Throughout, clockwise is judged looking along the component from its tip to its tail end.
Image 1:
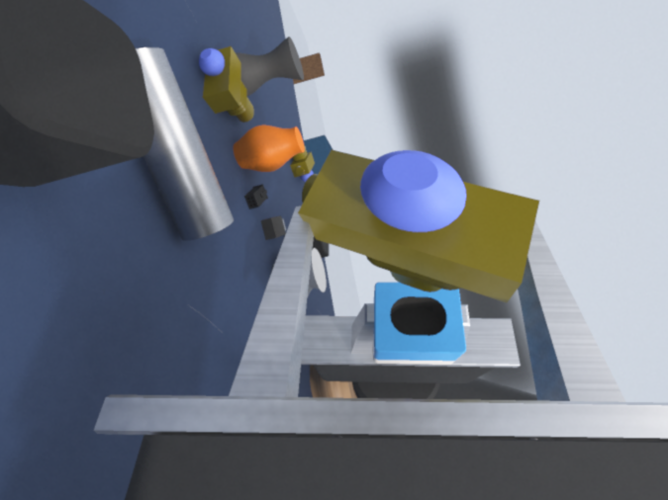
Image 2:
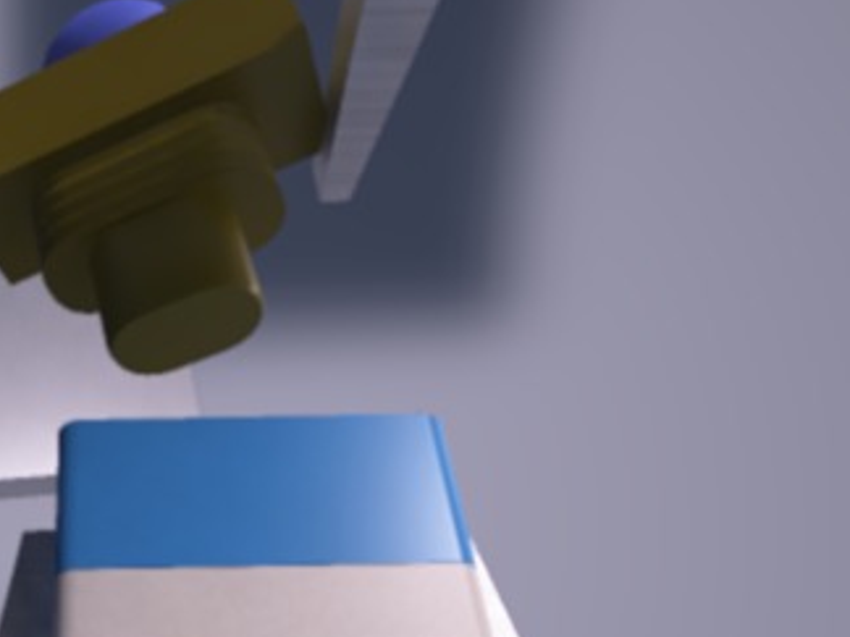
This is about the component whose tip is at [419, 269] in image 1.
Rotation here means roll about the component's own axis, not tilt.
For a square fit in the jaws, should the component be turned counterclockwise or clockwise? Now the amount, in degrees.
Clockwise, 21°
